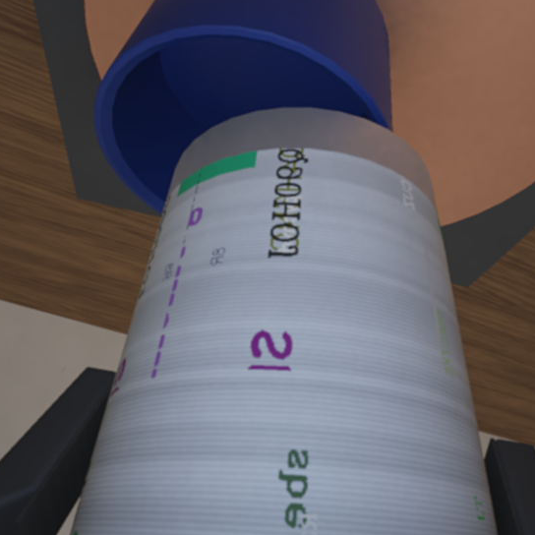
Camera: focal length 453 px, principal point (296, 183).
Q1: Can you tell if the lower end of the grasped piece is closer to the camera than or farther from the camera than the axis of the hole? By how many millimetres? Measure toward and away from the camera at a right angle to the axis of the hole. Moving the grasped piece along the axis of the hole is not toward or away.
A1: 6 mm farther

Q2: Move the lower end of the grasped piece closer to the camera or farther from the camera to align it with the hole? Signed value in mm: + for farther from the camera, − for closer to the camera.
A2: -6

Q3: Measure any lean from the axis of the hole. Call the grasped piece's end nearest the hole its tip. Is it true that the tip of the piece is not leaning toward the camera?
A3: No

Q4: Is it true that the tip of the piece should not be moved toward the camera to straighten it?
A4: Yes

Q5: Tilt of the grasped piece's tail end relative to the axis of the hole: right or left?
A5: Right

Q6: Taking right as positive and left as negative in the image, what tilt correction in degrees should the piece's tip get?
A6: 4°

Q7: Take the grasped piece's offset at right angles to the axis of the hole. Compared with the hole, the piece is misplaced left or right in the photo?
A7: Right

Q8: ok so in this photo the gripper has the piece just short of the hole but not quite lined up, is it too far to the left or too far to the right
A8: too far to the right
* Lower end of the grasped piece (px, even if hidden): (302, 198)
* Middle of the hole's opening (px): (242, 163)
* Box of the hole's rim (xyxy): [108, 44, 377, 239]
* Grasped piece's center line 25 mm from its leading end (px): (297, 286)
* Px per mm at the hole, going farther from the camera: 2.7
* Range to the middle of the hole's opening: 11.5 cm
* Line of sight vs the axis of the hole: 47 degrees
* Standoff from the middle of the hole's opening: 3 mm
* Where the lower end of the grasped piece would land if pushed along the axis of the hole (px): (303, 190)
